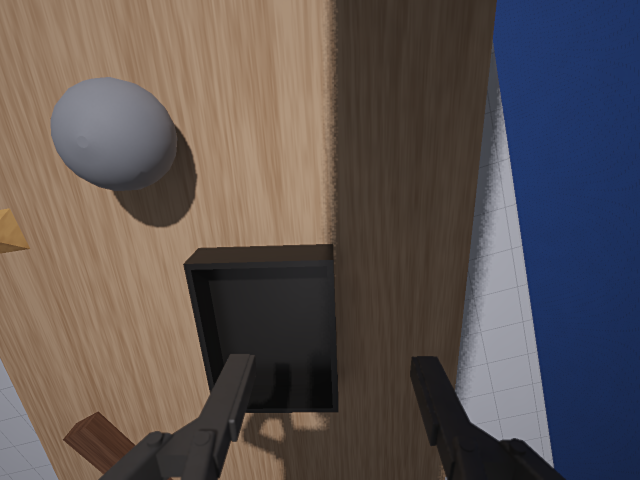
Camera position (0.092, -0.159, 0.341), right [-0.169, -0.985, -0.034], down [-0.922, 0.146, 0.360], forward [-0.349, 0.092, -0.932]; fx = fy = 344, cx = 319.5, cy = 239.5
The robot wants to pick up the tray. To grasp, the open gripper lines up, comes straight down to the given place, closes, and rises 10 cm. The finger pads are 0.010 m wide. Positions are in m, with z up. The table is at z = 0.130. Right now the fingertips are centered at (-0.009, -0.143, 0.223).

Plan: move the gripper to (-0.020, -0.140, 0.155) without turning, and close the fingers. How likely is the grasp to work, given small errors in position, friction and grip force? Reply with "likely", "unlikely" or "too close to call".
too close to call

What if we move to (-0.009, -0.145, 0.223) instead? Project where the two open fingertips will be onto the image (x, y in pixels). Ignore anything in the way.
(258, 363) and (413, 365)

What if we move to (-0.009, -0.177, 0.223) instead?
(332, 354) and (491, 356)

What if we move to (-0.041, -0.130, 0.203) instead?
(254, 389) and (381, 391)
